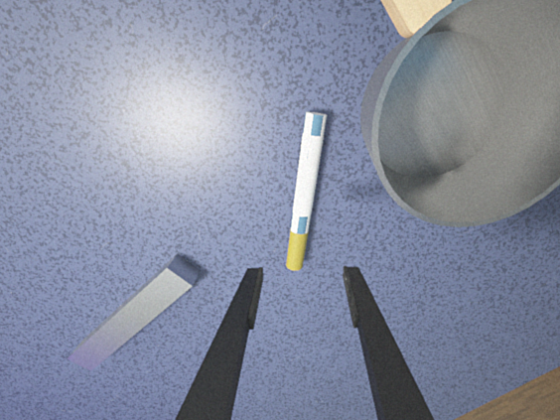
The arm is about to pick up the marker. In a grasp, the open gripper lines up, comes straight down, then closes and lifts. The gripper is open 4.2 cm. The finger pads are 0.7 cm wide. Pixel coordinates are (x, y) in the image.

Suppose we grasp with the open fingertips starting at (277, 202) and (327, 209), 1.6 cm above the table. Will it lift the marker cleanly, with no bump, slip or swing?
No.
